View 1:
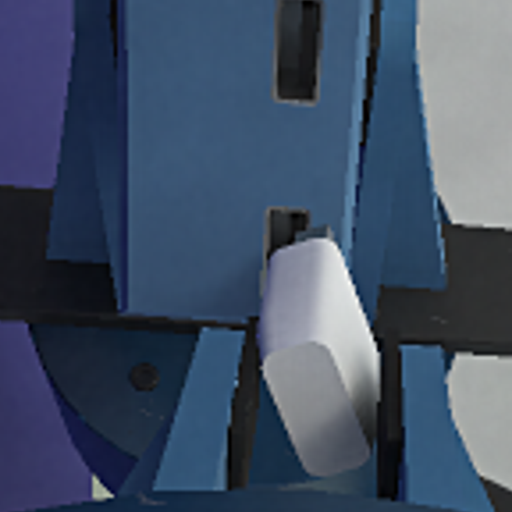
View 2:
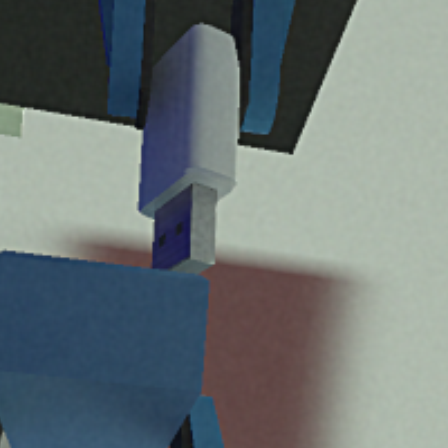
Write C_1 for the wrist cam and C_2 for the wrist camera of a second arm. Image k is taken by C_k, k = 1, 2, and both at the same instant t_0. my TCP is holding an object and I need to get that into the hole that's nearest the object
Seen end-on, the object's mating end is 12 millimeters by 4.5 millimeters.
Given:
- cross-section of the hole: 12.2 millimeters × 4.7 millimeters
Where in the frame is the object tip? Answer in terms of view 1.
(327, 269)
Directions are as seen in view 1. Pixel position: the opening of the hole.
(286, 254)
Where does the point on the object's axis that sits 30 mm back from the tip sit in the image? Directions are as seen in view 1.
(319, 380)
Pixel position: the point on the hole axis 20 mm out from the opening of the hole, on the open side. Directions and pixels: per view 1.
(280, 326)
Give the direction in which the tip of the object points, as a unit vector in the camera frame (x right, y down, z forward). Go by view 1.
[-0.09, -0.51, 0.86]
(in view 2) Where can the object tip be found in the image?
(181, 273)
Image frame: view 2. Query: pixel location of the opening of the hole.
(144, 291)
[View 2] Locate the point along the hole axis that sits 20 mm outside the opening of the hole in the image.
(155, 167)
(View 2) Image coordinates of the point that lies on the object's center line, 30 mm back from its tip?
(190, 95)
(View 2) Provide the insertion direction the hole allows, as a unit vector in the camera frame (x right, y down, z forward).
[-0.06, 0.98, -0.18]
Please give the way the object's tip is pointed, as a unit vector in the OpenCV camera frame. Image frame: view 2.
[-0.03, 0.98, -0.20]
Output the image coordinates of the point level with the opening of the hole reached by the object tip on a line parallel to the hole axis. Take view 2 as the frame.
(180, 295)
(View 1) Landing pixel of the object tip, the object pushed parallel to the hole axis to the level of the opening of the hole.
(327, 257)
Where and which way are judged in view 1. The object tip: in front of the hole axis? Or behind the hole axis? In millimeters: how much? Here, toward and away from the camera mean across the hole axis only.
0.0 mm
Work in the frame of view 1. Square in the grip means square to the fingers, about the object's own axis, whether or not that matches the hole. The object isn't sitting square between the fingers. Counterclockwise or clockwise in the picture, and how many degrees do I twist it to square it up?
Clockwise, 23°
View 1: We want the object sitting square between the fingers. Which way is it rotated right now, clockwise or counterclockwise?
Right now it's rotated counterclockwise, by 23°.
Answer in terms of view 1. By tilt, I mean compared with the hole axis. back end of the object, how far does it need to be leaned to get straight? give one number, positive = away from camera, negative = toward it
+2°
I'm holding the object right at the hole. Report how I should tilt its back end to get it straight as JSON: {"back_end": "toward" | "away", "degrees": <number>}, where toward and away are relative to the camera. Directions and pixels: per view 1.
{"back_end": "away", "degrees": 2}
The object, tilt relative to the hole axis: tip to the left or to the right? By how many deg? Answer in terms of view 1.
Right, 1 deg
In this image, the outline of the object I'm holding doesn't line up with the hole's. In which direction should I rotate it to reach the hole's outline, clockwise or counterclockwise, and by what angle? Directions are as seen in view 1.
Clockwise, 23°.
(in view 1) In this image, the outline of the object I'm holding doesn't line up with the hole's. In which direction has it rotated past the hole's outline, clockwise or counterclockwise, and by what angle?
Counterclockwise, 23°.
